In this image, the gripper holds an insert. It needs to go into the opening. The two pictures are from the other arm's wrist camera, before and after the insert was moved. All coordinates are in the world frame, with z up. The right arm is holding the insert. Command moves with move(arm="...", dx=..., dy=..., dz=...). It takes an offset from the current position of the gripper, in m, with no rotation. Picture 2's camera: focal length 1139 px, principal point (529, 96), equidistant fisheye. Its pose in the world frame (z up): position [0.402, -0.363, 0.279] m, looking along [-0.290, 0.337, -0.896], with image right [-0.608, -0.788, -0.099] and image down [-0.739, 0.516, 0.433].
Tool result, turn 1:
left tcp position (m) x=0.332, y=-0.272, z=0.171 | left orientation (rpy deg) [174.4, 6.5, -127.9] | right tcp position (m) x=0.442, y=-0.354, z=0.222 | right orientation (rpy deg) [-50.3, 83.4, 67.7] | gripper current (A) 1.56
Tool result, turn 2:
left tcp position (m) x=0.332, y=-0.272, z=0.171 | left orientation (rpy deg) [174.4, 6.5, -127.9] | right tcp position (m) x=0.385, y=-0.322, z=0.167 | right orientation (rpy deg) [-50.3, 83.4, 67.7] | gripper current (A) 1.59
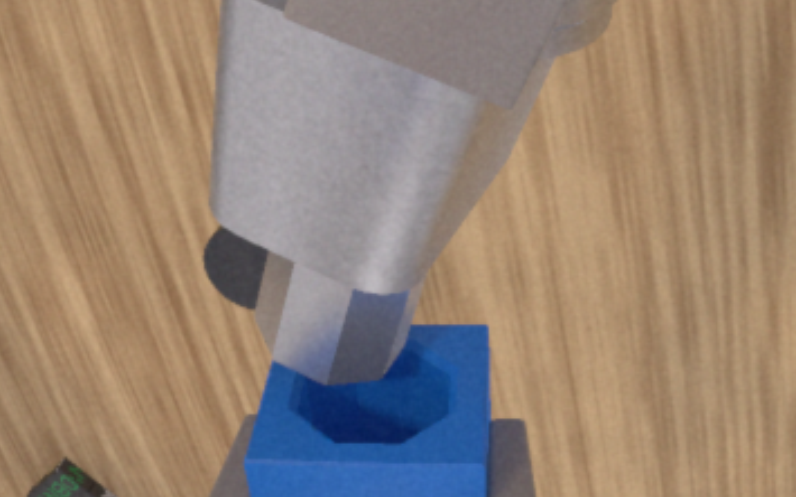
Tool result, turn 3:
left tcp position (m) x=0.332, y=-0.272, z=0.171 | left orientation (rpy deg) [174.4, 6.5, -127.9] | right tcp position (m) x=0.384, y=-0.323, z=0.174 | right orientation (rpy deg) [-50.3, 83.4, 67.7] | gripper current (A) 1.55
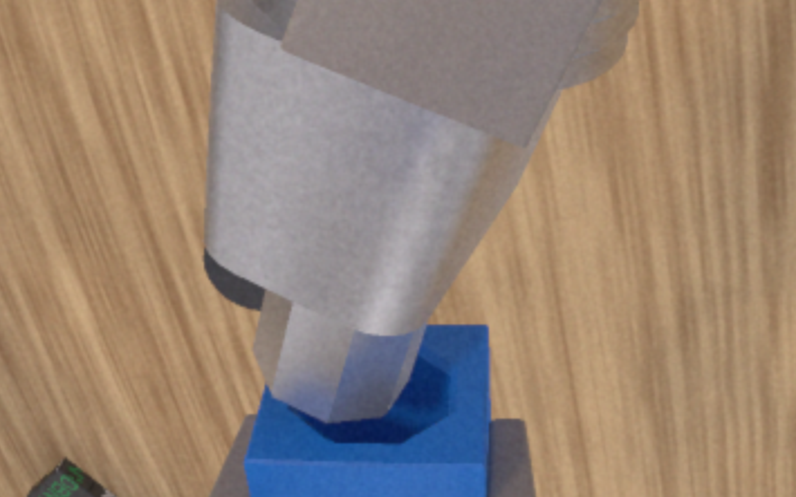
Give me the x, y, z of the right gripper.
x=0.384, y=-0.323, z=0.174
